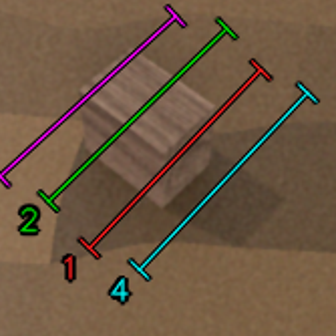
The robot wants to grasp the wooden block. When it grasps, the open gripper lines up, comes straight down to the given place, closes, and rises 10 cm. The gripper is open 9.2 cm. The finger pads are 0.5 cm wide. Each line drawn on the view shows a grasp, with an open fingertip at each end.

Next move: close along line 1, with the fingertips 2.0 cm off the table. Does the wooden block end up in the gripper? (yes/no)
yes
